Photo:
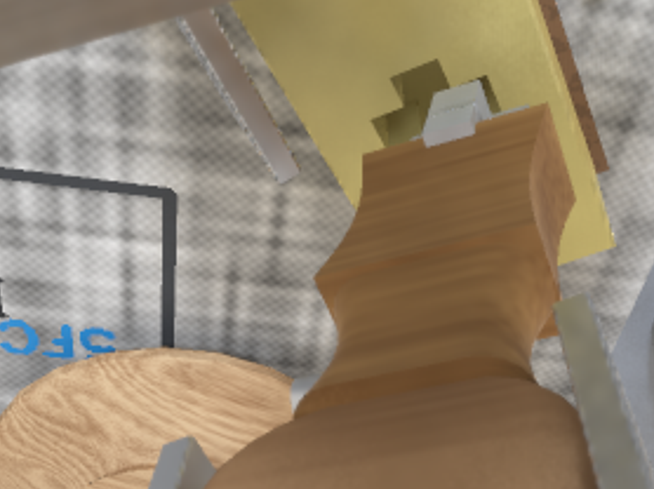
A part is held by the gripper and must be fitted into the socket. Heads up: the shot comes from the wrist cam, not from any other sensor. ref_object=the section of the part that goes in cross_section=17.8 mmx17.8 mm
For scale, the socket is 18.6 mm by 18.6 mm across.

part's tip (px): [476, 140]
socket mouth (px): [436, 116]
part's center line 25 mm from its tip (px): [458, 226]
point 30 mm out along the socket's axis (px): [455, 255]
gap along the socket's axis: 7.5 mm
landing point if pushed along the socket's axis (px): [471, 109]
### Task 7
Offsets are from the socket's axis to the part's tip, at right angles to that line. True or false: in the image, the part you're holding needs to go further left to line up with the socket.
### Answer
True
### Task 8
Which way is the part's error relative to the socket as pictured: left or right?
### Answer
Right
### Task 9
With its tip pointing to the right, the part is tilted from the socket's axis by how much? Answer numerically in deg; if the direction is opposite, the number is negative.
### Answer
10
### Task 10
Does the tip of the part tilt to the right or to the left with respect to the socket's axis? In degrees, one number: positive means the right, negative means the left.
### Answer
10
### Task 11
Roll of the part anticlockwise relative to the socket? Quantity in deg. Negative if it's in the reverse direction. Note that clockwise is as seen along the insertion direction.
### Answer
-2
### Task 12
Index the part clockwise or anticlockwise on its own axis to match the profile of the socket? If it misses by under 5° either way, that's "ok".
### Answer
ok
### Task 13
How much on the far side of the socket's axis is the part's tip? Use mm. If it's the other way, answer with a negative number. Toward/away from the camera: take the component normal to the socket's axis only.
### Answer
-0.2
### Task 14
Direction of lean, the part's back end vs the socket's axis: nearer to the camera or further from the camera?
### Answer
nearer
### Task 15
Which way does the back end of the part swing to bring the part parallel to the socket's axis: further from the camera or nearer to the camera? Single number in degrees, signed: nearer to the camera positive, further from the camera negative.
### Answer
-14
